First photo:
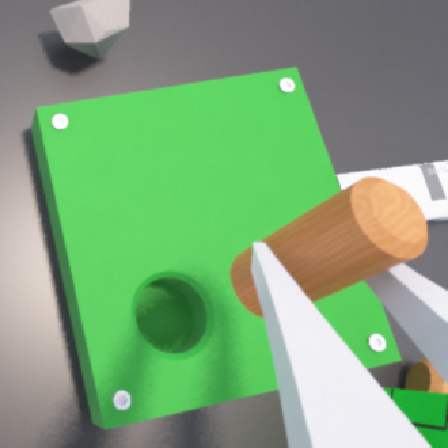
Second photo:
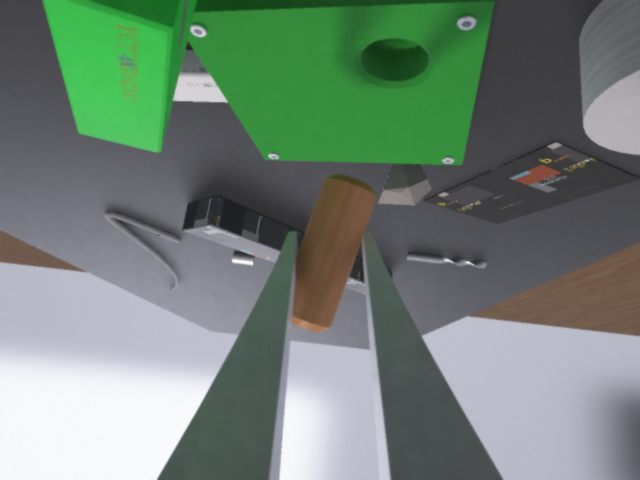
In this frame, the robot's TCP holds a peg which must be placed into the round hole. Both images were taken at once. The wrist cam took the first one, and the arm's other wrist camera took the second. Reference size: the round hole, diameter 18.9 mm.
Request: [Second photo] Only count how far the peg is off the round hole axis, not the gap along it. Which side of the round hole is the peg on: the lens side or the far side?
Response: the far side
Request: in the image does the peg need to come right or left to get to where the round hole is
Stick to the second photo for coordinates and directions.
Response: right
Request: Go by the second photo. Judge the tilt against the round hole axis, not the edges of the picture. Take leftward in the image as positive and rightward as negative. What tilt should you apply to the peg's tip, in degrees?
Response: 14°
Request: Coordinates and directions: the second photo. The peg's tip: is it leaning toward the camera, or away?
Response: toward
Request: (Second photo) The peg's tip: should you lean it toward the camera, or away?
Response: away
